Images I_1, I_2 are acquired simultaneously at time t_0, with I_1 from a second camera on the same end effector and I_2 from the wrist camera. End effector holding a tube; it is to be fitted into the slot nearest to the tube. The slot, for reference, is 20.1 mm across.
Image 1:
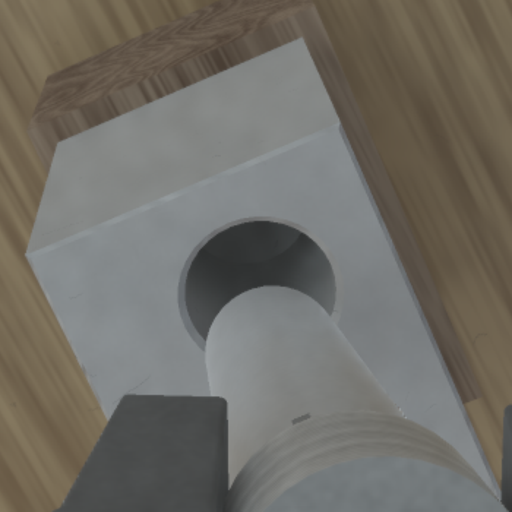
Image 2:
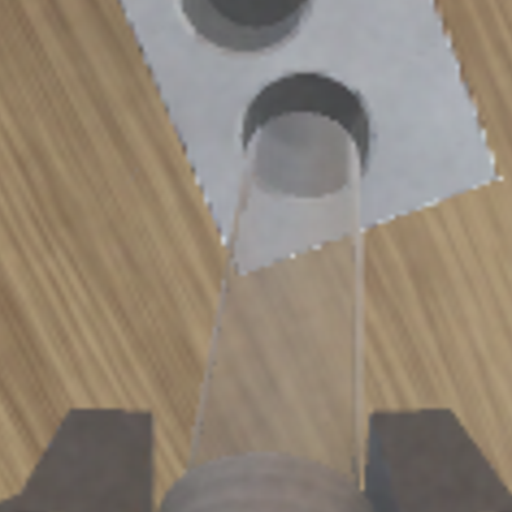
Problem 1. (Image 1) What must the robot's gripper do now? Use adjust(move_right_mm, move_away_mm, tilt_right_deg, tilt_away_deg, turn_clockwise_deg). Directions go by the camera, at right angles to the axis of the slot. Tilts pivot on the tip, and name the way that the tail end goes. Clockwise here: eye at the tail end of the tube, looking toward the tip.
adjust(-0.3, -0.2, -3, 14, 0)
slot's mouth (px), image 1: x=260, y=295
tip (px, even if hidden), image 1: x=272, y=352
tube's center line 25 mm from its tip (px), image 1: x=292, y=399
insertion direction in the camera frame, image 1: [0.01, -0.23, 0.97]
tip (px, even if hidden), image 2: x=302, y=160
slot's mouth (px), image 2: x=305, y=137
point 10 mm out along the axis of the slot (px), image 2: x=304, y=151
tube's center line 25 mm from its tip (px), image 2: x=294, y=254
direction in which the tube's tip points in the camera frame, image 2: [0.20, -0.45, 0.87]
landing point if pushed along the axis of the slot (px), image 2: x=303, y=136
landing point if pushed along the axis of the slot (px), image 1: x=263, y=296
